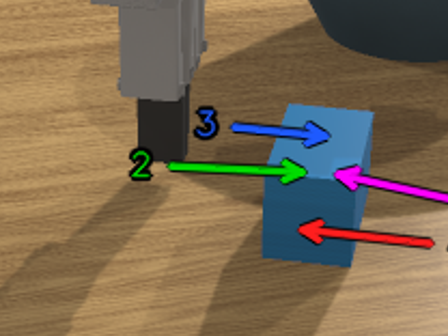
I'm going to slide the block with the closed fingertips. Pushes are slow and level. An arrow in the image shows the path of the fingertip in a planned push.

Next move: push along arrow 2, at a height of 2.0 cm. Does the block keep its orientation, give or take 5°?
Yes.
